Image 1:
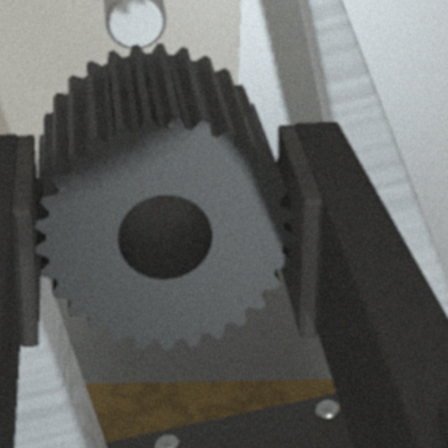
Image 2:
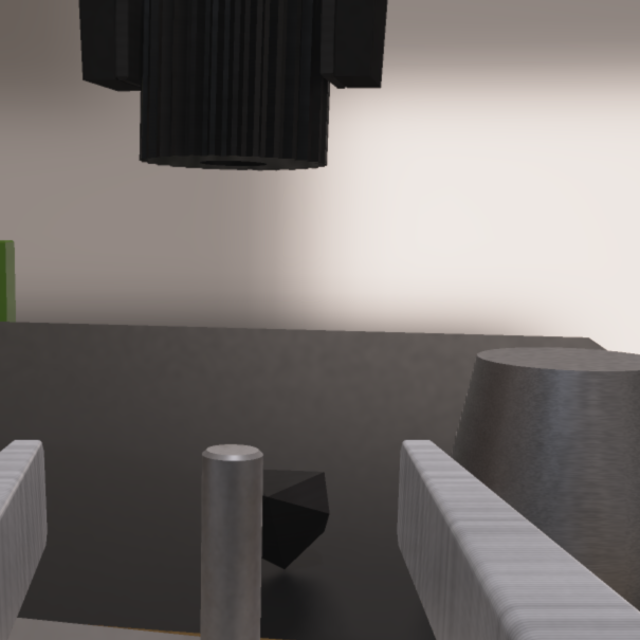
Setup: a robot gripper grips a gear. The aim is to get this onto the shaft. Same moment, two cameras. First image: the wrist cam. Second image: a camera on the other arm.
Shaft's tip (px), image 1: [136, 22]
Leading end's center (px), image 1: [150, 149]
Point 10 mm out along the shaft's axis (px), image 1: [139, 46]
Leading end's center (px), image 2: [233, 163]
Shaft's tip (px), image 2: [232, 449]
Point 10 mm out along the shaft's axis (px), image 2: [233, 385]
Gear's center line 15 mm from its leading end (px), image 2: [236, 58]
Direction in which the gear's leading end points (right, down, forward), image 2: [-0.03, 0.99, 0.13]
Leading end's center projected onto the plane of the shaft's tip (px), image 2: [229, 450]
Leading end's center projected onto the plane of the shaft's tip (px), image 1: [134, 26]
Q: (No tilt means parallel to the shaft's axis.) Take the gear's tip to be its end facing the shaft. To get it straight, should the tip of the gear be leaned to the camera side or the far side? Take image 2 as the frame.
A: Lean it 2° to the far side.
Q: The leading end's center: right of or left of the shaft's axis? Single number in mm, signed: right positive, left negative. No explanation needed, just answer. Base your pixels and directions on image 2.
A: -0.5
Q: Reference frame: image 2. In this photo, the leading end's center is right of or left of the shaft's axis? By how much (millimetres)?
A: 0.5 mm left
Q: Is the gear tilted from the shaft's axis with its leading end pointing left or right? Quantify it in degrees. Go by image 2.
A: 1° left
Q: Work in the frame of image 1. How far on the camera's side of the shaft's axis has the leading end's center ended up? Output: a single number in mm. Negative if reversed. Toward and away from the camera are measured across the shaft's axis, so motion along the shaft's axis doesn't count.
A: -0.6
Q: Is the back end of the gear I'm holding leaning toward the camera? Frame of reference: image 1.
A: Yes.
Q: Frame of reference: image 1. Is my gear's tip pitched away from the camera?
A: Yes.
